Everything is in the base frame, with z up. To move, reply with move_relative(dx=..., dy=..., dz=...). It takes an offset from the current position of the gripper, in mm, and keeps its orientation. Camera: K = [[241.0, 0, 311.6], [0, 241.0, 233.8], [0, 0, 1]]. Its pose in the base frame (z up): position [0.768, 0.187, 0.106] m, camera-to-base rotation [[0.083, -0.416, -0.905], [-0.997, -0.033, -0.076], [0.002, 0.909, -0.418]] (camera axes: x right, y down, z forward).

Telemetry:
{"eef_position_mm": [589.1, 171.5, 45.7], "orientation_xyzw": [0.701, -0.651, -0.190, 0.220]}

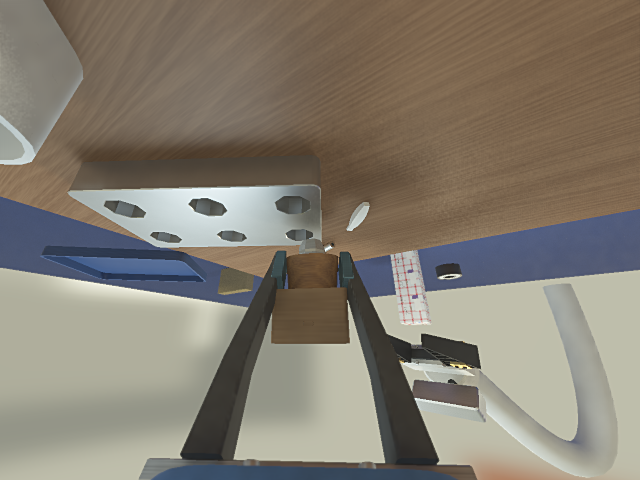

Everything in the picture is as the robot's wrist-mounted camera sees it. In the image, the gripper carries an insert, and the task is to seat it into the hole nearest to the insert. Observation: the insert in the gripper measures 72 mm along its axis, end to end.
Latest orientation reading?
[0.701, -0.651, -0.190, 0.220]
